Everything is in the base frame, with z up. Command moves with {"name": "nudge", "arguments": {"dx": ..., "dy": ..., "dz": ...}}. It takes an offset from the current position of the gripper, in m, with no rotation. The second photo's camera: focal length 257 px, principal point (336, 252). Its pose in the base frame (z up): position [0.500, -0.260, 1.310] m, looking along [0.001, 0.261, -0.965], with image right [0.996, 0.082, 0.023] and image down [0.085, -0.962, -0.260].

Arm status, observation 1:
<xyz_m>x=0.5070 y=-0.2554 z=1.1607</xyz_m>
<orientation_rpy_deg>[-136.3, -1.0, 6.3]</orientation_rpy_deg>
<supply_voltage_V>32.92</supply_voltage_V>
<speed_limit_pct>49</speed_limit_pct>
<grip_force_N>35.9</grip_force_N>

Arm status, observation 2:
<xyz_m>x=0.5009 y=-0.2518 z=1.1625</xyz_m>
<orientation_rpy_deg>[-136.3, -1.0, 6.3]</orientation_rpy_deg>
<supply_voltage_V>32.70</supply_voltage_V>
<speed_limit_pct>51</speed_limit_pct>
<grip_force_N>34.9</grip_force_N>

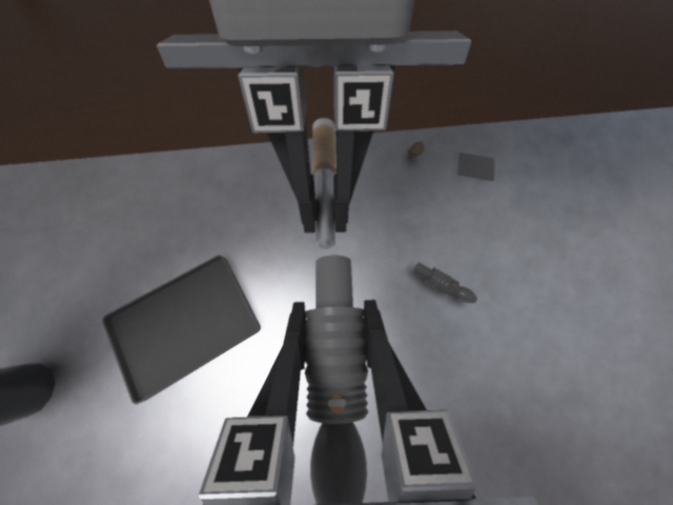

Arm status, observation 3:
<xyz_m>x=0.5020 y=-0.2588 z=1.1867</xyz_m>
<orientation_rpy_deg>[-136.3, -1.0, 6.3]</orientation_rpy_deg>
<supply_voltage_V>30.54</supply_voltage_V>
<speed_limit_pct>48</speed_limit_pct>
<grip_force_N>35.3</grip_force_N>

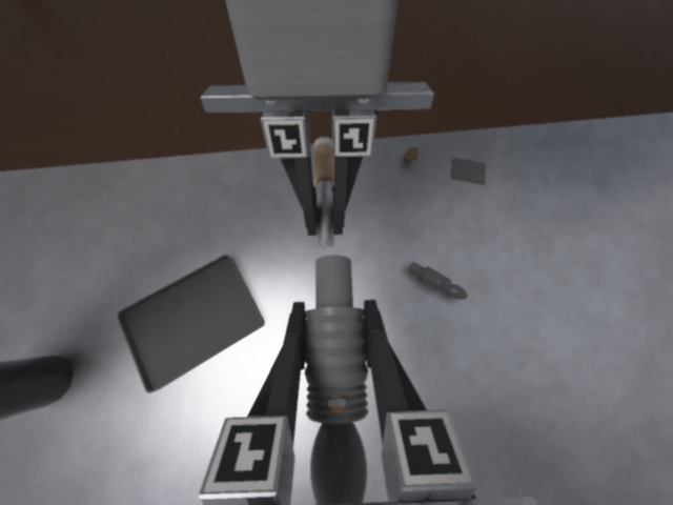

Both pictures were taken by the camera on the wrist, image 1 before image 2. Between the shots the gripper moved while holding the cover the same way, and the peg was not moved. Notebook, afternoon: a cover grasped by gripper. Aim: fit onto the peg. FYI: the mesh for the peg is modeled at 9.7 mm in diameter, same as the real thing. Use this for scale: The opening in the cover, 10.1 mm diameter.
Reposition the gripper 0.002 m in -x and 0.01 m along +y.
{"name": "nudge", "arguments": {"dx": -0.0020, "dy": 0.0100, "dz": 0.0000}}

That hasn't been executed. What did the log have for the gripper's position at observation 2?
x=0.5009 y=-0.2518 z=1.1625
